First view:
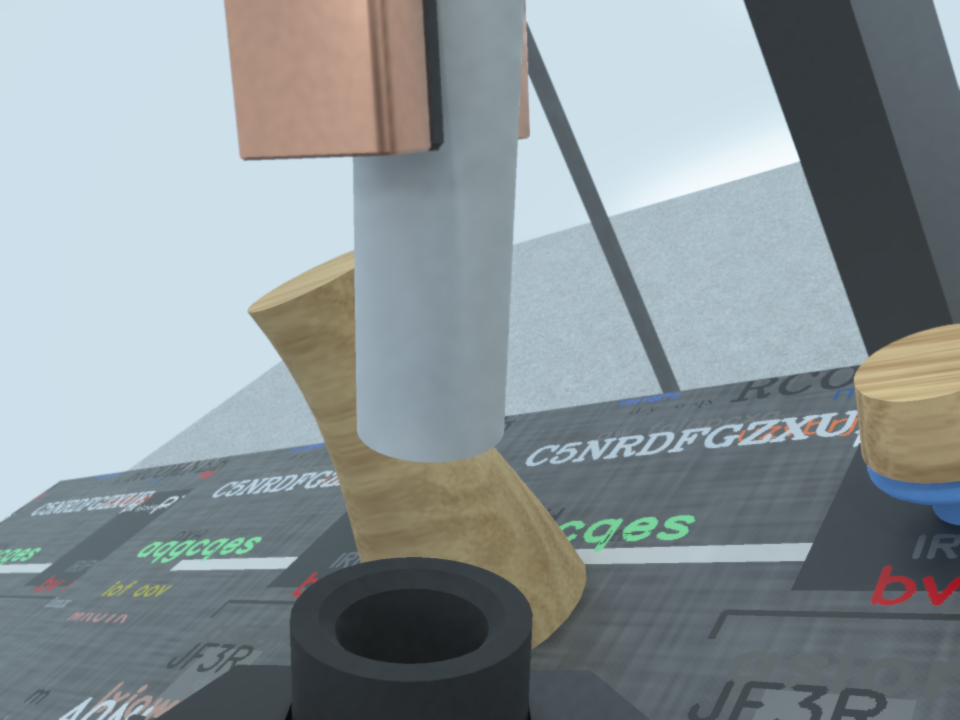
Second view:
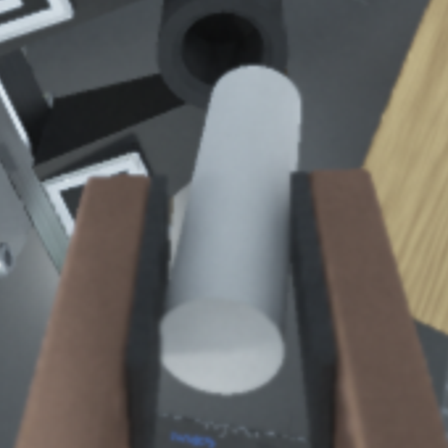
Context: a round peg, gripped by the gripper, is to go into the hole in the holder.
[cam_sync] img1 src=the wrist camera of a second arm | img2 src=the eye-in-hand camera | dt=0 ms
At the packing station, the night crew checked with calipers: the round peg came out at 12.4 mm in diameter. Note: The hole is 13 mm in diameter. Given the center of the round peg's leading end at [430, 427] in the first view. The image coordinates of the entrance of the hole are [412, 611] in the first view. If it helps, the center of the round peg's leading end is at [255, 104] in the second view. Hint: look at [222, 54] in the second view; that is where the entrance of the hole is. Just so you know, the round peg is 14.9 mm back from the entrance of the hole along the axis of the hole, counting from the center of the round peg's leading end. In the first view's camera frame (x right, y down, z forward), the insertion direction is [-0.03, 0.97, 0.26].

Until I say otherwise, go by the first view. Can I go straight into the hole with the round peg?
Not yet. Swing the round peg's back end 7° away from the camera, pivoting on its tip. Shift the round peg 1 mm left and 4 mm towards the camera. Then push it straight in.
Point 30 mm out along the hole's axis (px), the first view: [416, 257]
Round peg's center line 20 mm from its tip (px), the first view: [434, 193]
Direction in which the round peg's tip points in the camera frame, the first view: [-0.03, 0.92, 0.38]
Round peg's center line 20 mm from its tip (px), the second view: [241, 204]
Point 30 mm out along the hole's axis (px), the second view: [222, 176]
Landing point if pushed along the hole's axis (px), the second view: [252, 51]
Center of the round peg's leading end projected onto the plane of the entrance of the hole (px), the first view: [428, 586]

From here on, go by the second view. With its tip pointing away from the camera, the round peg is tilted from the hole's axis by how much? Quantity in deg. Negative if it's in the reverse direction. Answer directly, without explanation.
-2

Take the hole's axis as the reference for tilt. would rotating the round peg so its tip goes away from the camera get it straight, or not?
yes

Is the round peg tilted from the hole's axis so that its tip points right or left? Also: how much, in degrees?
7° right

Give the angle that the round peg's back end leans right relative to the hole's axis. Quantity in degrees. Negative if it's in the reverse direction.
-7
